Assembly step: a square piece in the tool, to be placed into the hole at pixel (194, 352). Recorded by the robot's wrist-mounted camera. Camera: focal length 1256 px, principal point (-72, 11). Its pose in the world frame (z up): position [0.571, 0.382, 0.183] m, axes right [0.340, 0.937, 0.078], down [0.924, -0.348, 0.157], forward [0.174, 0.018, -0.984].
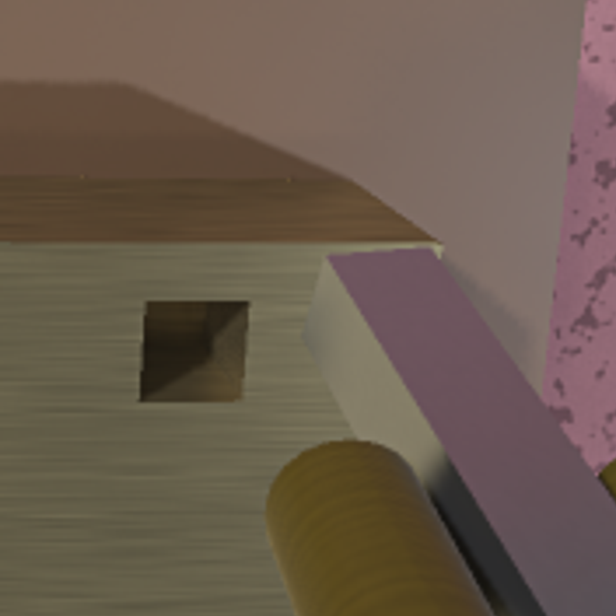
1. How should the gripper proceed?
Swing the square piece's back end 5 degrees to the left and 23 degrees toward the top of the picture, pivoting on its leading end. Shift the square piece 10.1 mm to the left and 12.0 mm toward the bottom of the picture. Then push it straight in.

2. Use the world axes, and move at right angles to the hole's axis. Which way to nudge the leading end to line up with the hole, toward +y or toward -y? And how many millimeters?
-y, 13.6 mm

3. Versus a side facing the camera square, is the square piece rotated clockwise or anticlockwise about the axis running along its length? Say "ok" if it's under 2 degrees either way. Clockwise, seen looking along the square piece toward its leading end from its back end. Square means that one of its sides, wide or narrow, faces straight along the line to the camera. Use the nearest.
clockwise

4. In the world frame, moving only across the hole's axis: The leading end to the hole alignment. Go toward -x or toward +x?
+x

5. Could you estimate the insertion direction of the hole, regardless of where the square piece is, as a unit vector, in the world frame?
[0.00, 0.00, -1.00]

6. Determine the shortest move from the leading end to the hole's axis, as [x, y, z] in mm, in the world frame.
[7.9, -13.6, 0.0]

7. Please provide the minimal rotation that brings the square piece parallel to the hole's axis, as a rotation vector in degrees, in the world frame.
[-3, -24, 0]
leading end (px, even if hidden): (361, 287)
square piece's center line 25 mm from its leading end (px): (523, 542)
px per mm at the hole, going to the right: 10.0
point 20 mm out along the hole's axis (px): (263, 454)
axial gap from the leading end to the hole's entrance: 14.4 mm
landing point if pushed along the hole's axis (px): (300, 232)
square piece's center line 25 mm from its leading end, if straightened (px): (518, 427)
